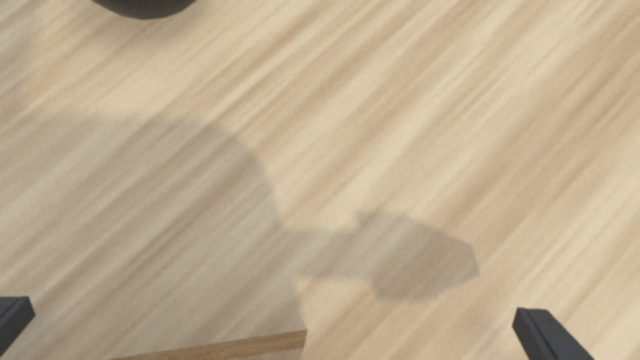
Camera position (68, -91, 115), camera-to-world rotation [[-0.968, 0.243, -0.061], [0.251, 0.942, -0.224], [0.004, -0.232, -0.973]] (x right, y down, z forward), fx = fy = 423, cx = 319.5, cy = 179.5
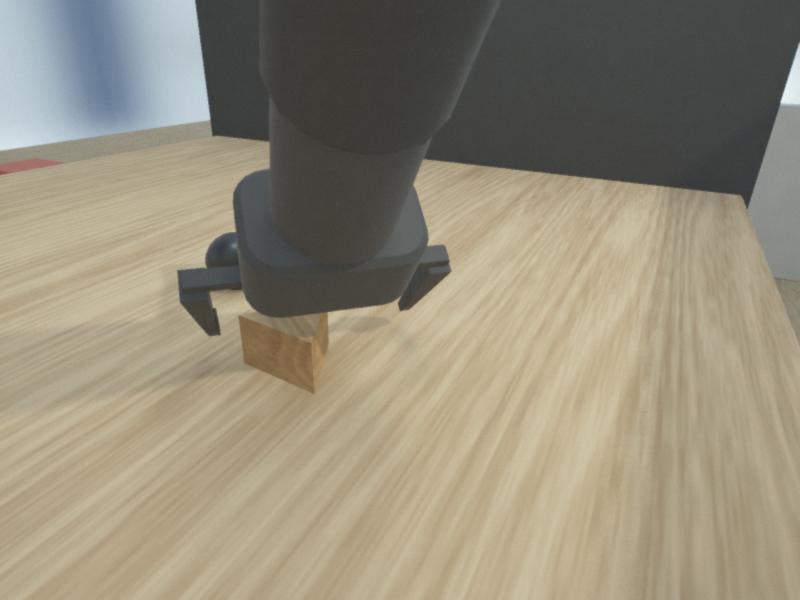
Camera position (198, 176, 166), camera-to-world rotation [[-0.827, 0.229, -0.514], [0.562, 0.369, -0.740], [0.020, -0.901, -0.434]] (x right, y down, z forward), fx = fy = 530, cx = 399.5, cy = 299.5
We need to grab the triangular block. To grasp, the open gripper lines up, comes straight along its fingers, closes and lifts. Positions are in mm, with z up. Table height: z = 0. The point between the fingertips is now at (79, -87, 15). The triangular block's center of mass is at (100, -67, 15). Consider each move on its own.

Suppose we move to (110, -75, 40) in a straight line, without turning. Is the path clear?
Yes.

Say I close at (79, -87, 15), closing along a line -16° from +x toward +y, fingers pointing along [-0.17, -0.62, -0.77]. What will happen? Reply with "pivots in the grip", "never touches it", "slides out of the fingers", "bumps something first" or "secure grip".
secure grip

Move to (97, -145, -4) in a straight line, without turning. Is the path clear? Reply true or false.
false

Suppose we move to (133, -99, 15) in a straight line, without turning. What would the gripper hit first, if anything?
The triangular block
